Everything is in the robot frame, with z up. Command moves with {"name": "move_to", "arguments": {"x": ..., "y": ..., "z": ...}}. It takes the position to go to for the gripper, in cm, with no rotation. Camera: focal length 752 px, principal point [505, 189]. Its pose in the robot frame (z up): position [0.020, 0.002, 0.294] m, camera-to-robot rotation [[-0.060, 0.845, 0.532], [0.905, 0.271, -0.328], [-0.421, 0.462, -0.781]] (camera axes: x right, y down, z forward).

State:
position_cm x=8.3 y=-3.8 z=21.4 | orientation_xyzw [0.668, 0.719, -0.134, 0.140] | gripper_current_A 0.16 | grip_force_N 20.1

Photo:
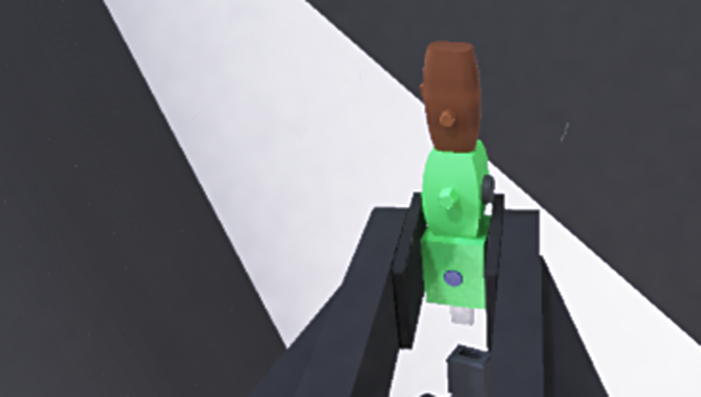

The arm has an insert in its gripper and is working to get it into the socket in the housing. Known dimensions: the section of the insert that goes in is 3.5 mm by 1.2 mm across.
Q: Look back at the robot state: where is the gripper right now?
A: x=8.3 y=-3.8 z=21.4
